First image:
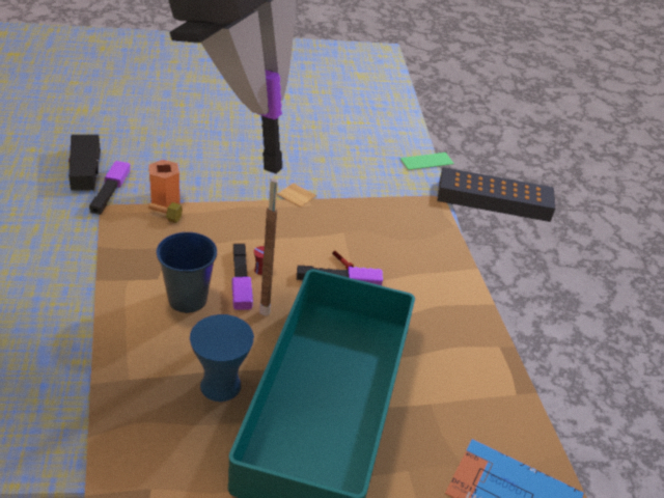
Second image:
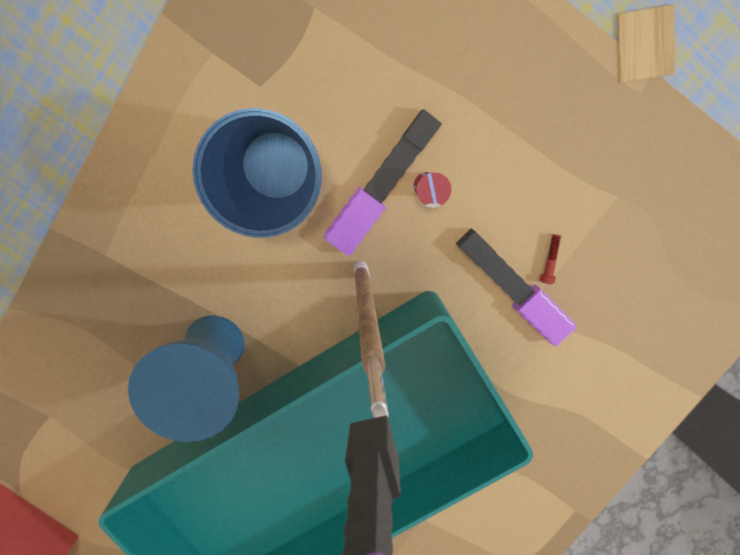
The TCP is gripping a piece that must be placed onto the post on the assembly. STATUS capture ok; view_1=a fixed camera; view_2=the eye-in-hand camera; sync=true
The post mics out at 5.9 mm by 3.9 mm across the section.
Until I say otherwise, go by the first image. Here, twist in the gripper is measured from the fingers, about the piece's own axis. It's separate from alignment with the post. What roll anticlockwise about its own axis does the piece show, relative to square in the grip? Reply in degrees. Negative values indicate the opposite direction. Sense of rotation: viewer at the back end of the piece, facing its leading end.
0
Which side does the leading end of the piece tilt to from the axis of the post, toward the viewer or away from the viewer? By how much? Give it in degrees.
0°
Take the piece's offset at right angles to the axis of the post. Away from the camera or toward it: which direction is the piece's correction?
Away from the camera.
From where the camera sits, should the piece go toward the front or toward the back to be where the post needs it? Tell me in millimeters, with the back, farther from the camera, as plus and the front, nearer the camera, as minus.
+2 mm
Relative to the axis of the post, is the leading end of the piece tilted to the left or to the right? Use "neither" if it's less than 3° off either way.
right
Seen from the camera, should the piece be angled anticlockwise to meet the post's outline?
Yes
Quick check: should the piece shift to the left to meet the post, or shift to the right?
It should shift to the right.
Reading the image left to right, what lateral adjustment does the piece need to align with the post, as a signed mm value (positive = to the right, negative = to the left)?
+1 mm
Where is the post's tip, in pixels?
(274, 179)
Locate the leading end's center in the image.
(273, 169)
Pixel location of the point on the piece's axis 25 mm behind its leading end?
(271, 139)
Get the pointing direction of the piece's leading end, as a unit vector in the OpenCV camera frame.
[0.01, 0.77, 0.64]
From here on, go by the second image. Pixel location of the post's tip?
(379, 412)
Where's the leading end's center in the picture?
(374, 440)
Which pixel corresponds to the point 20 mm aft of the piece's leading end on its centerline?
(371, 493)
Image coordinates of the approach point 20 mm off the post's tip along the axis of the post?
(386, 462)
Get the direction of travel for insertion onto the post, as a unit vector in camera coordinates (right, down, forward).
[-0.05, -0.26, 0.96]
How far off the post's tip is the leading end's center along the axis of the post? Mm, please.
11 mm
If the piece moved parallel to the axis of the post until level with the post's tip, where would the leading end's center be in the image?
(371, 415)
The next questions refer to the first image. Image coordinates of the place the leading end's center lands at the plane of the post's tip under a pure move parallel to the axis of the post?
(272, 181)
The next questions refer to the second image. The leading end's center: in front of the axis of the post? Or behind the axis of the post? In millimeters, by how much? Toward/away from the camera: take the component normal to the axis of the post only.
0 mm
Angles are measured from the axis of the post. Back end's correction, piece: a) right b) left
a
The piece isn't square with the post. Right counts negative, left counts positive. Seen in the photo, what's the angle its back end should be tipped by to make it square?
-4°
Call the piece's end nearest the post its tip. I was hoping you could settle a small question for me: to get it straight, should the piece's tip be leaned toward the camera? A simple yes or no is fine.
Yes
